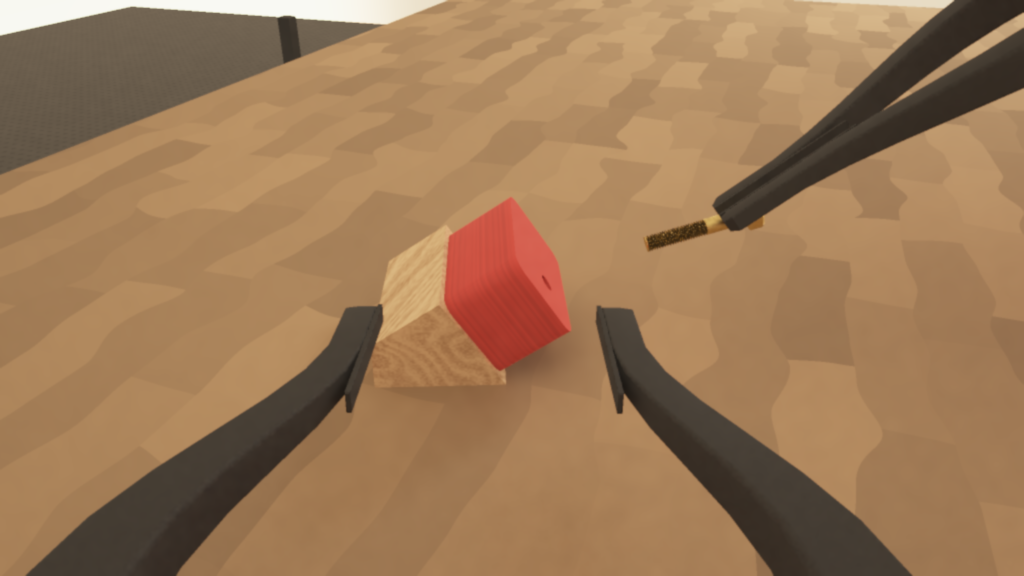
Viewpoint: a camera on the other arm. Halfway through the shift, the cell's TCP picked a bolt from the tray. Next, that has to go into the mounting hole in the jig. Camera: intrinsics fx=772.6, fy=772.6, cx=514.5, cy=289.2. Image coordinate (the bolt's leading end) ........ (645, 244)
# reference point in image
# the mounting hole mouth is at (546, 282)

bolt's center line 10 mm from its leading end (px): (686, 232)
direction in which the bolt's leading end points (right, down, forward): [-0.96, 0.28, 0.05]
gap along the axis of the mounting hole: 25 mm
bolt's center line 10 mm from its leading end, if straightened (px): (683, 222)
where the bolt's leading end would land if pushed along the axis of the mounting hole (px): (556, 296)
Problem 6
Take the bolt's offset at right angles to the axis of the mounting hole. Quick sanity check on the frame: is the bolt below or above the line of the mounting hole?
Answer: Below
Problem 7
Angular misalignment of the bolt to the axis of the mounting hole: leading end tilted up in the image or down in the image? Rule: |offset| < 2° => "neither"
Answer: up
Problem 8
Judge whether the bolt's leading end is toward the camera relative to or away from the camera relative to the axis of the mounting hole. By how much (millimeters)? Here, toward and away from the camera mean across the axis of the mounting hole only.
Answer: 2 mm away
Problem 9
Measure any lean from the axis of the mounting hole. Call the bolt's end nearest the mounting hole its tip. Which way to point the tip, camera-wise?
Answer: Away from the camera.
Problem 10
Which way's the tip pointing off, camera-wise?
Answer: Toward the camera.
